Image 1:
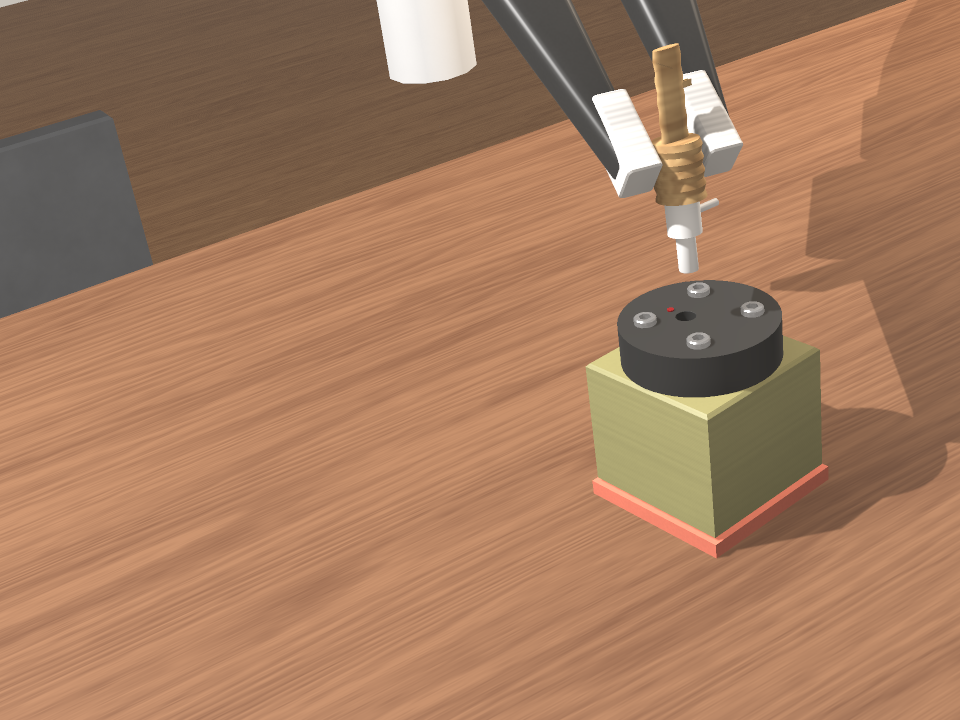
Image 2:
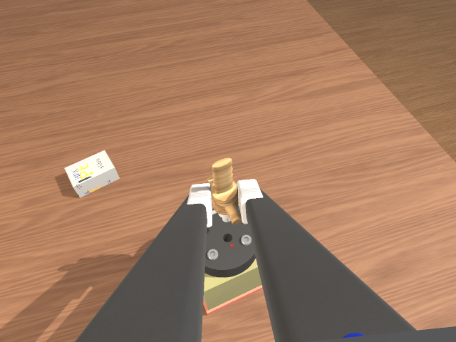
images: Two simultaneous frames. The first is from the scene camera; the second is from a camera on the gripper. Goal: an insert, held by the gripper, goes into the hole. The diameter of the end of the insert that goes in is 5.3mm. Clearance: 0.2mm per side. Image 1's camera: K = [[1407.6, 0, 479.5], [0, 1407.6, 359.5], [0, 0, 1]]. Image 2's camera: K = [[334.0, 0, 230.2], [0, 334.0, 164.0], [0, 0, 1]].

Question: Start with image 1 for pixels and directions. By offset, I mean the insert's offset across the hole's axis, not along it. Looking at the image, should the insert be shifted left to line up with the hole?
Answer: Yes
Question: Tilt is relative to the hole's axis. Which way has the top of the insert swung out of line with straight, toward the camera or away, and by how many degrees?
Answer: Away from the camera, 6.5°
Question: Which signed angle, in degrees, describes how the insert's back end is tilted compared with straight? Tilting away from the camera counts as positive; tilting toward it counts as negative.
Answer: +6.5°
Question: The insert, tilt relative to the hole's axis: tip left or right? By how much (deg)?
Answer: right, 1.9°
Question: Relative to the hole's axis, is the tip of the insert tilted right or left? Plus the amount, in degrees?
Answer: right, 1.9°
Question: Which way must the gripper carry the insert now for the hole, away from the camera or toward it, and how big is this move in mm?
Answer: Away from the camera, 4.0 mm.
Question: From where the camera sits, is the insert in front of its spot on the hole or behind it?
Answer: in front
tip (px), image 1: (688, 270)
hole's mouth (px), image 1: (685, 316)
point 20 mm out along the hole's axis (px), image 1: (681, 250)
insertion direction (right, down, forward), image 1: [0.13, 0.86, 0.49]
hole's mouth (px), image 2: (227, 237)
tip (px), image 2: (226, 218)
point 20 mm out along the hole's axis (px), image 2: (226, 221)
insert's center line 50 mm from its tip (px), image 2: (222, 174)
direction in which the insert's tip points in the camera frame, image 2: [0.02, 0.53, 0.85]
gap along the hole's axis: 16.0 mm
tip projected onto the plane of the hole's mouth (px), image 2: (227, 231)
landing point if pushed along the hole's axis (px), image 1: (692, 322)
